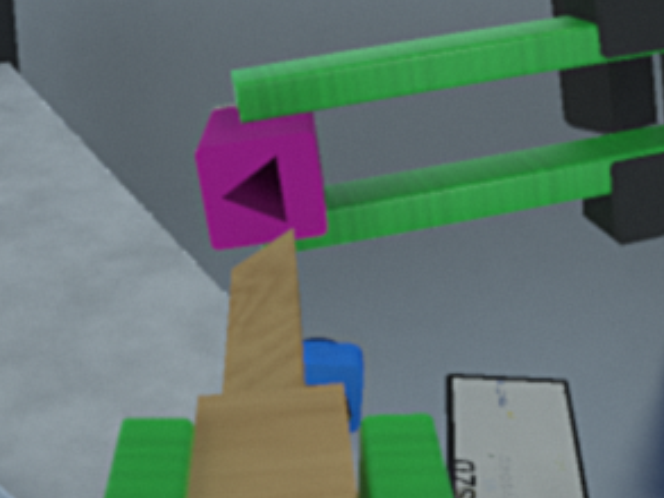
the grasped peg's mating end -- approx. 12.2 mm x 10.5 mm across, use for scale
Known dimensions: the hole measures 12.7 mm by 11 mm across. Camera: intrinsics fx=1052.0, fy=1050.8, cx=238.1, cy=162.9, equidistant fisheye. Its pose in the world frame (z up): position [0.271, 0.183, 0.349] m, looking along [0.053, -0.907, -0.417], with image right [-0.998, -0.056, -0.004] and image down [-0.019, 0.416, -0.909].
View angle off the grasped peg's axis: 24°
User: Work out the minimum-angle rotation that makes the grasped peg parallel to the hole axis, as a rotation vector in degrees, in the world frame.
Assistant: [4, 0, -2]
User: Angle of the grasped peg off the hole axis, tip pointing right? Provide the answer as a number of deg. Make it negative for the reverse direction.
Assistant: -2
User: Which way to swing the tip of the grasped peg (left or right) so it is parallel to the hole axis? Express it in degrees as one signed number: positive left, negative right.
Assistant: -2
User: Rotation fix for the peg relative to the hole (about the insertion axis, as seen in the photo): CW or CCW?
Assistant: CCW
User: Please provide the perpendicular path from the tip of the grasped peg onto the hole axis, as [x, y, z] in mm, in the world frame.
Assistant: [2.9, -1.2, 6.6]
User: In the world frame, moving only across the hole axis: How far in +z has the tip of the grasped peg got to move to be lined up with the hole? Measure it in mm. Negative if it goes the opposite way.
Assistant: 6.6
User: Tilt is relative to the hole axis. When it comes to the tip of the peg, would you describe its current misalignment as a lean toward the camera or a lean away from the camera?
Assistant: Toward
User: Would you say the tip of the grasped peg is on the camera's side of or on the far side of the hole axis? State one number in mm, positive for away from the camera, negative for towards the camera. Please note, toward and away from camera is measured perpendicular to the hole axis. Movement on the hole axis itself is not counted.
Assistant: 6.4
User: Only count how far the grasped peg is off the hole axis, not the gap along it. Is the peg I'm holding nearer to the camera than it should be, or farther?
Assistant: It's farther than it should be.
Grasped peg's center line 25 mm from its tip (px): [276, 336]
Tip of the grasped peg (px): [275, 264]
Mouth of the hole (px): [261, 192]
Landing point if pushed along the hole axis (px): [277, 228]
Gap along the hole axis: 19.0 mm
